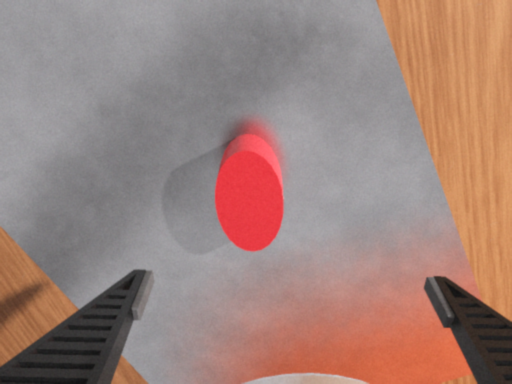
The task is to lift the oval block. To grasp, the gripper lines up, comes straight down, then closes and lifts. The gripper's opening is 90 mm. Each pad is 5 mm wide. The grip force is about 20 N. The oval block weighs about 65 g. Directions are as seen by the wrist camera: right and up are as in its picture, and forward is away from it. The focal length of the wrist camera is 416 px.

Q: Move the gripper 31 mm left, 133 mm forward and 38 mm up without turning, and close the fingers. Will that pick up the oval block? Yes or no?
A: Yes

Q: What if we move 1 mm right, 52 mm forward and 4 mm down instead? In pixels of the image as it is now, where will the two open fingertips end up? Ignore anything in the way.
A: (183, 261) and (379, 265)
